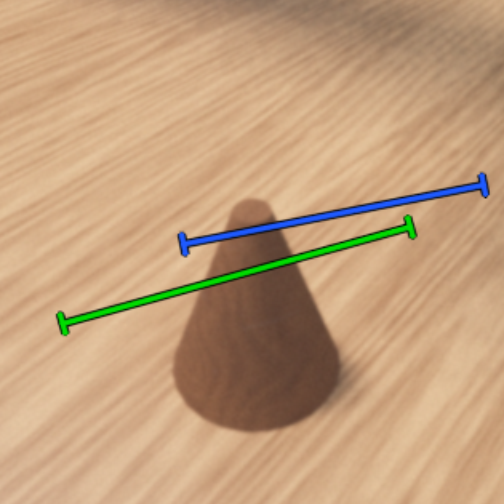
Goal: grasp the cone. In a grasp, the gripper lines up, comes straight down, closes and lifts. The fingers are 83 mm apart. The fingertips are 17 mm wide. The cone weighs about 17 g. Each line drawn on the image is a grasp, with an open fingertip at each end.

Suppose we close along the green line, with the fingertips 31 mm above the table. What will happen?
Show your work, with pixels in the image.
Open fingertips: (62, 323) and (410, 226)
Way in: clear.
The fingers overlap it by 18 mm from their tips.
Width at the pads: 19 mm
Once gripped, the pads press on it about 20° from head-on.
Weight: about 17 g
Center of mass: (255, 321), 0 mm horizontally from the middle of where it's gripped
The pads can hold that.
Answer: It's held firmly, and lifts cleanly.
